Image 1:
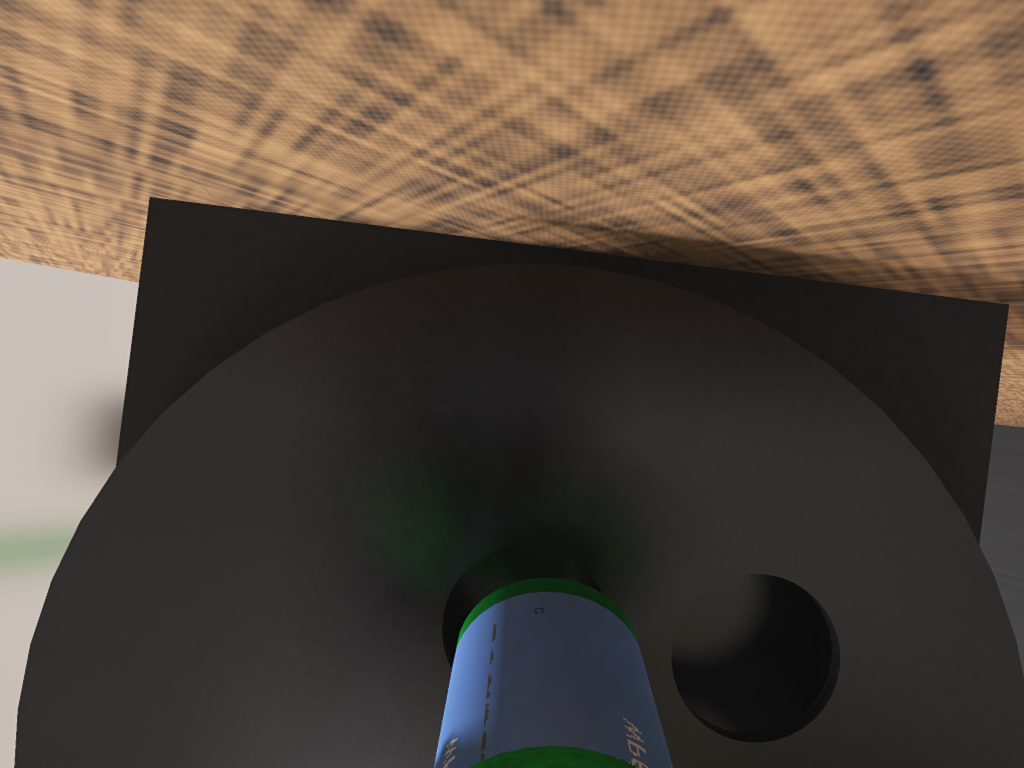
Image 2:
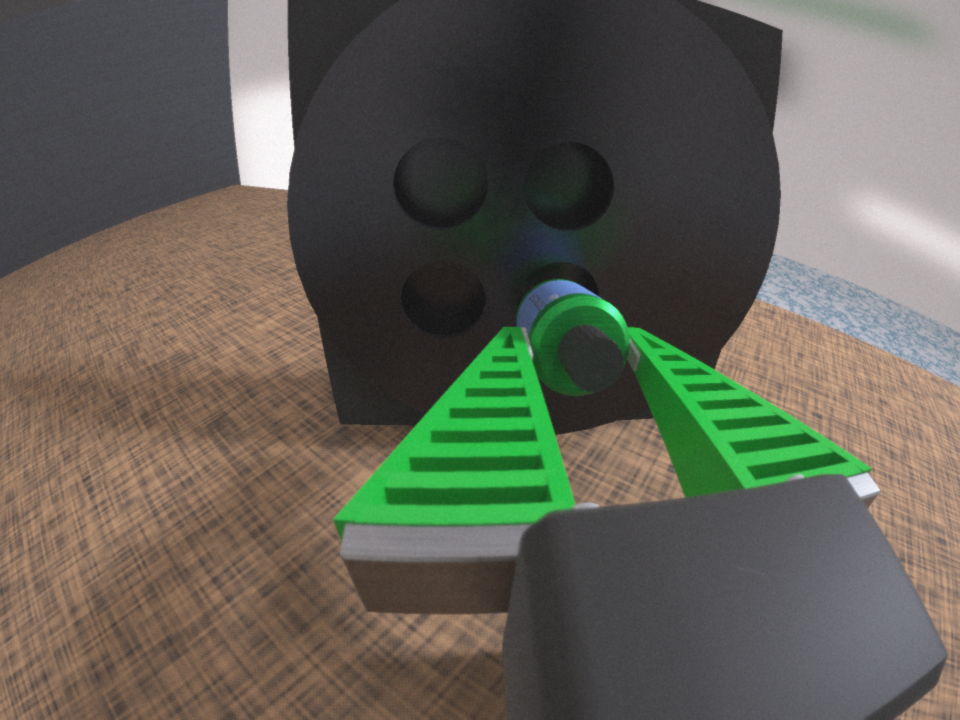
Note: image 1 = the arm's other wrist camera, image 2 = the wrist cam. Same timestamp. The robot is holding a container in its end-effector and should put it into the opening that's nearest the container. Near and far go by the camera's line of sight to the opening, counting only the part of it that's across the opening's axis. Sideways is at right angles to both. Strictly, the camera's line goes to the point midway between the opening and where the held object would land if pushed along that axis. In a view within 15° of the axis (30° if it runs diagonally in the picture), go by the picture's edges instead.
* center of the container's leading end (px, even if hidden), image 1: (546, 646)
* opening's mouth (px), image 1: (526, 629)
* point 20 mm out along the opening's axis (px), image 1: (530, 702)
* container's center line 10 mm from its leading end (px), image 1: (549, 701)
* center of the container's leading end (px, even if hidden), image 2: (555, 319)
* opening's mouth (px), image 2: (558, 301)
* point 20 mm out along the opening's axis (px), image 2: (571, 329)
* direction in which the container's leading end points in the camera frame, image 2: [-0.04, -0.32, 0.95]
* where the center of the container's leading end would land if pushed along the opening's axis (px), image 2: (550, 306)
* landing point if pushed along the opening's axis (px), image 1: (543, 618)
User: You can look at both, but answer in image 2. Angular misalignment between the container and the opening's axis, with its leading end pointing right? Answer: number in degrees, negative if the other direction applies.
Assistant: -7
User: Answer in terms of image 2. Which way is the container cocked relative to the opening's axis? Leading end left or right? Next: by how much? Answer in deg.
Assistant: left, 7 degrees
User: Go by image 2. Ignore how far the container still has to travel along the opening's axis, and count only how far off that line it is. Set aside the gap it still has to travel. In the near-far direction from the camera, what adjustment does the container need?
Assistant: Move it nearer the camera.
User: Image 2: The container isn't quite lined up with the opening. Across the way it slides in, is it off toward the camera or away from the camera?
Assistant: away
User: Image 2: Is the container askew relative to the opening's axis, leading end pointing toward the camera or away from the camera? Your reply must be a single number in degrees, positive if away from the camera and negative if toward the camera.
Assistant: 13
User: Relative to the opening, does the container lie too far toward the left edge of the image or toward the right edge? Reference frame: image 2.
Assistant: It lies too far toward the left edge.
